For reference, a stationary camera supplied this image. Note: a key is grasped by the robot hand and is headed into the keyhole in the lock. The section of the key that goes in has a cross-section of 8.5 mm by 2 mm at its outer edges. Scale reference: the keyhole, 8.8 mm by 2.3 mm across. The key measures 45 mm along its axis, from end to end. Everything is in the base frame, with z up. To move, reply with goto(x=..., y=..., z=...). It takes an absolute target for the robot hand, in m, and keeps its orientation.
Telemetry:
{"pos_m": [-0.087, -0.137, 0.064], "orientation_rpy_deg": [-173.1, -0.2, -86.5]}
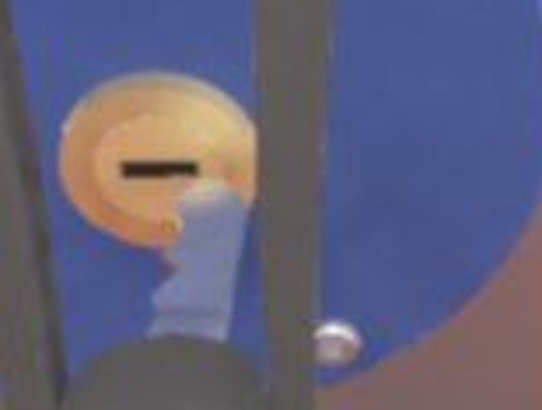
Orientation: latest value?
[-173.1, -0.2, -86.5]
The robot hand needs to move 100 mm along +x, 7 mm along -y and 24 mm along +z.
goto(x=0.013, y=-0.144, z=0.088)
